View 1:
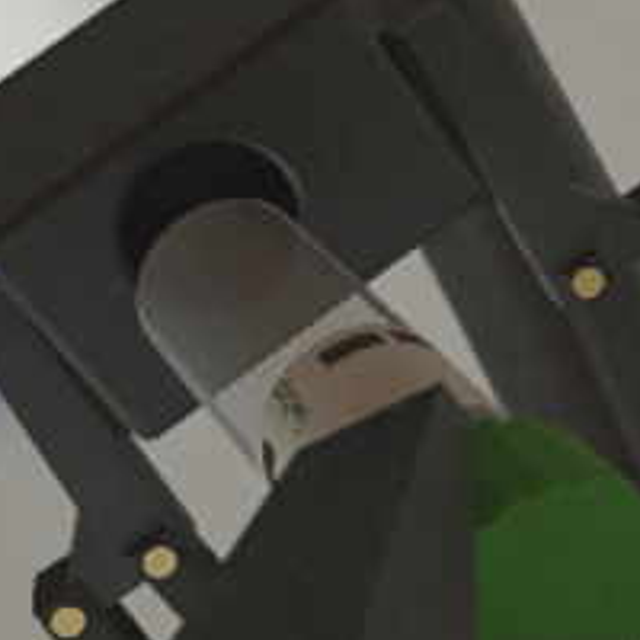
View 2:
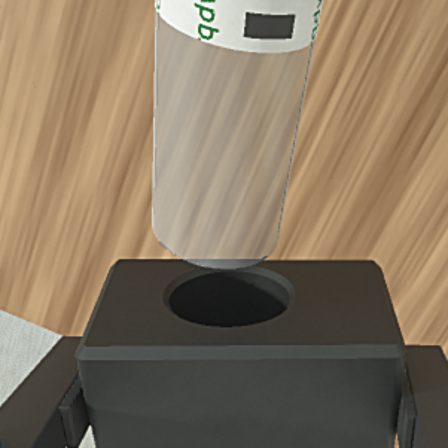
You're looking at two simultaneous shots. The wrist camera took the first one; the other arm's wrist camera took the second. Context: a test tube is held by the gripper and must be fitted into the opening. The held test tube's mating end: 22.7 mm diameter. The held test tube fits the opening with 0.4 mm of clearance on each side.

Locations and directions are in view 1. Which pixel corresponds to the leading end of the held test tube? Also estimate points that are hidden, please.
(221, 279)
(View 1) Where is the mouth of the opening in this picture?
(213, 228)
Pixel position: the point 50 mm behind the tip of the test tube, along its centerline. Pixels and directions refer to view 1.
(412, 480)
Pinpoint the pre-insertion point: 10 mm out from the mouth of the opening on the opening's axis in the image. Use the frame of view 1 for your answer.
(224, 254)
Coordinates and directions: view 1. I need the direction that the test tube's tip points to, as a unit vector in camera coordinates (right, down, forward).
[-0.54, -0.35, 0.77]
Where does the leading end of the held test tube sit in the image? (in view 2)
(216, 233)
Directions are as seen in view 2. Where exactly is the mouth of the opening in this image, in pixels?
(229, 293)
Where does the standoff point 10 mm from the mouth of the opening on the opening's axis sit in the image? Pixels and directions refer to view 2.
(227, 245)
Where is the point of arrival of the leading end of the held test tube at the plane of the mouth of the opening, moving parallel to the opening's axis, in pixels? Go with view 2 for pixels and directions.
(219, 296)
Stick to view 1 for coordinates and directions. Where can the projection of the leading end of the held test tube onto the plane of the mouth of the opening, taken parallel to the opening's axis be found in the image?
(207, 243)
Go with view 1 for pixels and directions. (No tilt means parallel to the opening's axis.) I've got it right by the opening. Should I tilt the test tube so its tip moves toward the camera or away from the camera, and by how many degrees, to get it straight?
Tip away from the camera, 9°
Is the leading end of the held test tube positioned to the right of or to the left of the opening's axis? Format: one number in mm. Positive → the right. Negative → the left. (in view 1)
-1.4
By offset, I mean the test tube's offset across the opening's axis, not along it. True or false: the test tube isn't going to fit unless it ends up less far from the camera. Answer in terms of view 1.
True
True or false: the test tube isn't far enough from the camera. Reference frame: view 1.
False
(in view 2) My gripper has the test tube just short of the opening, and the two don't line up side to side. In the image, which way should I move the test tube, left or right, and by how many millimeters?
Right, 1.9 mm
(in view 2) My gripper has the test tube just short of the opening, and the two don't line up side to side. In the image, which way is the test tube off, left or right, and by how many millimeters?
Left, 1.9 mm
